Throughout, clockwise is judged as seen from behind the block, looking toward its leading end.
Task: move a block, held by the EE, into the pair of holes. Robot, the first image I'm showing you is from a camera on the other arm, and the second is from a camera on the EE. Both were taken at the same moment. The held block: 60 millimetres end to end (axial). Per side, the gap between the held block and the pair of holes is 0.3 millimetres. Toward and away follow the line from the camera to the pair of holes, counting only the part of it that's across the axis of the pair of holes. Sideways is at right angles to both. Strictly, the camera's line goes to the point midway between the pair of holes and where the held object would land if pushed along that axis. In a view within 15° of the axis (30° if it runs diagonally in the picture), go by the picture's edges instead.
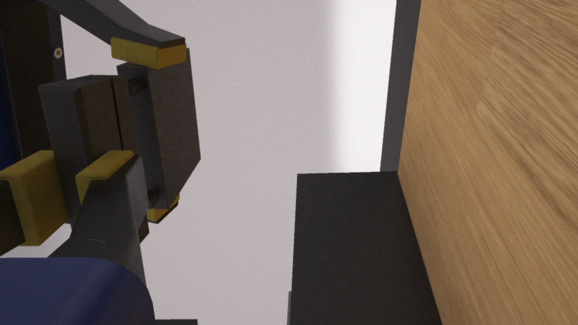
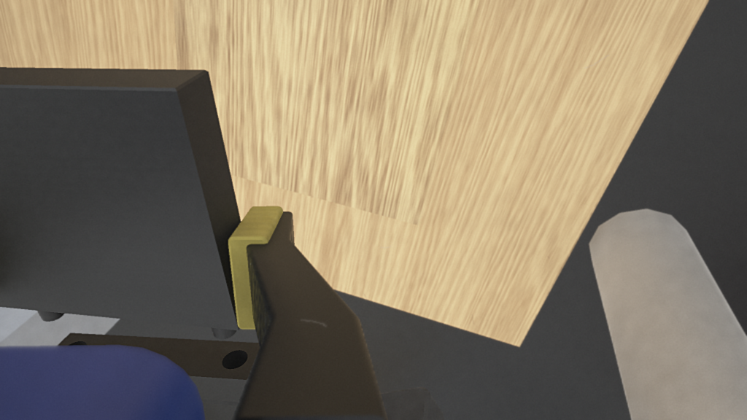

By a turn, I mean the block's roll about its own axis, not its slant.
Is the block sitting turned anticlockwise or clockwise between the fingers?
Clockwise

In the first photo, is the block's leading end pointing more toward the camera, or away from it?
Toward

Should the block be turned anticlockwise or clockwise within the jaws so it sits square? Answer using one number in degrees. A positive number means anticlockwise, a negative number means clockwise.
10
